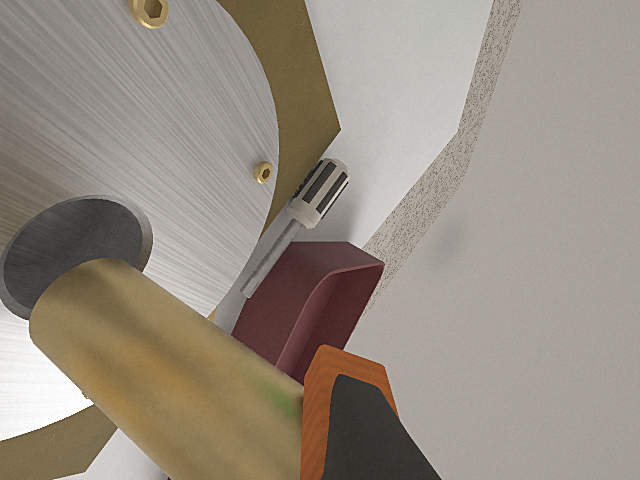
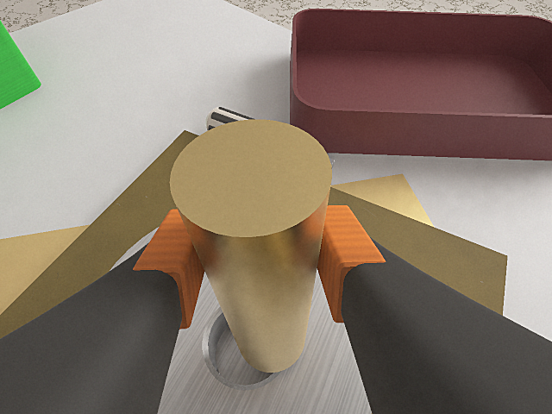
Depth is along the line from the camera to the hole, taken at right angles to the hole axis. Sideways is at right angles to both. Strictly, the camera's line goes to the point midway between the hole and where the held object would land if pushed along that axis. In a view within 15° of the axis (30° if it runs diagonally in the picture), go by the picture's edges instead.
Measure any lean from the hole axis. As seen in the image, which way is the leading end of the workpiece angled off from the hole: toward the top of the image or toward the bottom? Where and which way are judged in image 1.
bottom
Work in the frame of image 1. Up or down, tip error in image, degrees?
Down 4.0°
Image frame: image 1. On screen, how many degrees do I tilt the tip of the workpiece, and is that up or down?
4.0°, up
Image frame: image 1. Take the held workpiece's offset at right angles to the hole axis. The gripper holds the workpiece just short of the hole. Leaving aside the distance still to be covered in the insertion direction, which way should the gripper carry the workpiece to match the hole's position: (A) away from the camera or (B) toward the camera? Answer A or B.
B
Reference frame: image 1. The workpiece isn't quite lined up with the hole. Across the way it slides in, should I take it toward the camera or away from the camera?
toward
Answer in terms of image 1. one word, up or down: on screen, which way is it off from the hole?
down
